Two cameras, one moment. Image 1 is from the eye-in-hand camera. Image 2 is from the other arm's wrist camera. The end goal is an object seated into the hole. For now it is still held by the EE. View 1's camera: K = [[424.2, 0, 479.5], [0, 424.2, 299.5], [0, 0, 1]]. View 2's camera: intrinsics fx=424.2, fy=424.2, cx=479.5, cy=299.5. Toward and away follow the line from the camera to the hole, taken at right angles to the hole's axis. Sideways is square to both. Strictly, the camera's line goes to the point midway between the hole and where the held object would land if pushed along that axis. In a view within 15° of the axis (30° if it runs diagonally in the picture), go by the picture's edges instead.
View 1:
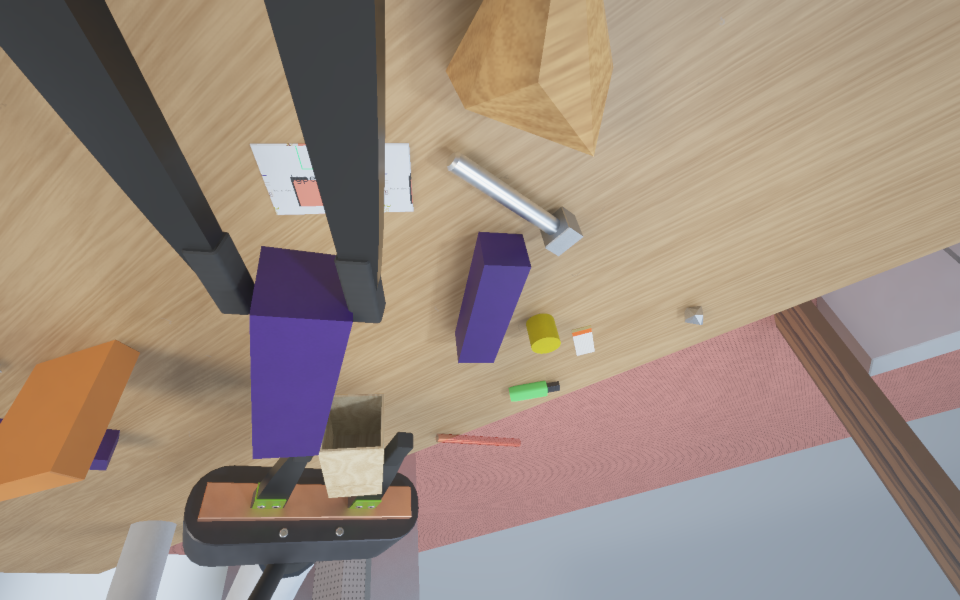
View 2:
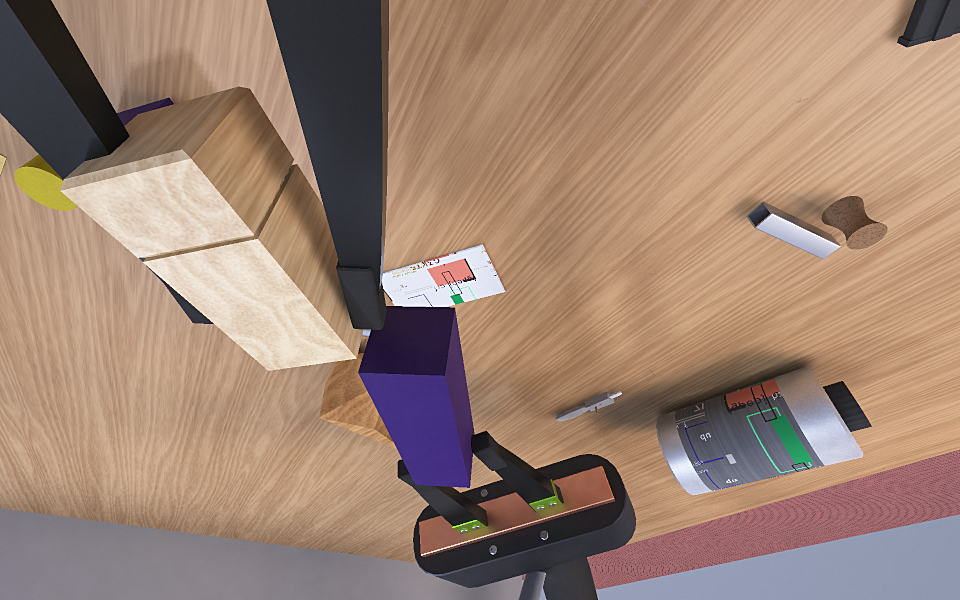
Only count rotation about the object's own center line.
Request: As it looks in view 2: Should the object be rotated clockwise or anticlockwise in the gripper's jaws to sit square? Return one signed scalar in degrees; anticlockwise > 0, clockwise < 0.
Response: 14
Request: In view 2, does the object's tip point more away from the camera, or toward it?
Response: Toward
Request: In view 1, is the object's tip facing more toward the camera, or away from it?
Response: Away
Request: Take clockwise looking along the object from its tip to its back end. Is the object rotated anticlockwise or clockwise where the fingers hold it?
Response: Clockwise
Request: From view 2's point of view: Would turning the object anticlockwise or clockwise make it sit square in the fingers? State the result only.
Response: Anticlockwise
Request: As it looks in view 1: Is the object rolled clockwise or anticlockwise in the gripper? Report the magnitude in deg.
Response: 14° anticlockwise
